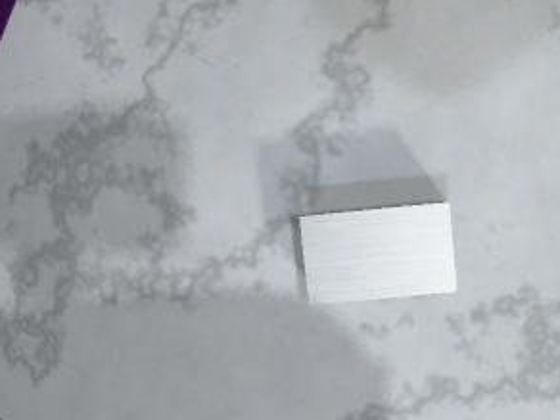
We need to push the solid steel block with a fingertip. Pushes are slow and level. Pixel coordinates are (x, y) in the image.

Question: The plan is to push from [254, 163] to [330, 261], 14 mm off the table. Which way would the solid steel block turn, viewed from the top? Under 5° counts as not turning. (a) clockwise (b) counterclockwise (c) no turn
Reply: b
